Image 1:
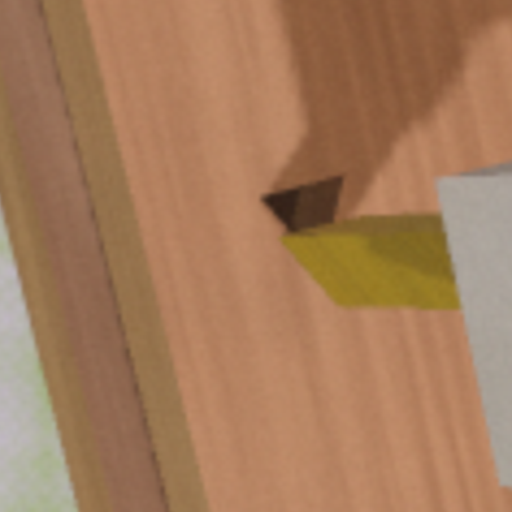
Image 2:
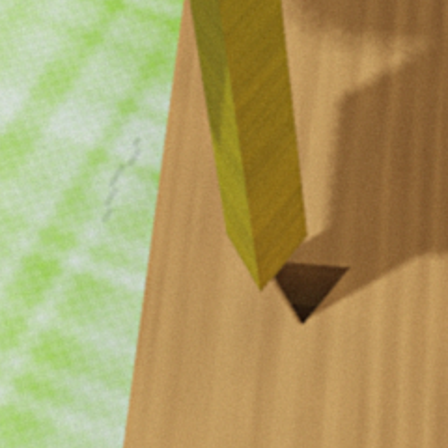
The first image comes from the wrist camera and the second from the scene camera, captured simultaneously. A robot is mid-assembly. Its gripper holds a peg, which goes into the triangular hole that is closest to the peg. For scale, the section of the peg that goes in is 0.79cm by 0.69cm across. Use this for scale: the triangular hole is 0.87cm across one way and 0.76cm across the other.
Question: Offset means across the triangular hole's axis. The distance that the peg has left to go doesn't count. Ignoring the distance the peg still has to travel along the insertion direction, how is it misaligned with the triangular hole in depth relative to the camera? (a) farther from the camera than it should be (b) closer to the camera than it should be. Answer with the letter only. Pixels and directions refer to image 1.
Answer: b

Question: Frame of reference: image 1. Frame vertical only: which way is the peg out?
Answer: Toward the bottom

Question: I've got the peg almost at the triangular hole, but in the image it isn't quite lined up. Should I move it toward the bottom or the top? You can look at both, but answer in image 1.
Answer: top

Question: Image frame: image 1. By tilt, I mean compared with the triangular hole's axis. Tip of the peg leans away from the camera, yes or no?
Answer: Yes

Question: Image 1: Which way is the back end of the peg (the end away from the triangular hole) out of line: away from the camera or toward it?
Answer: Toward it
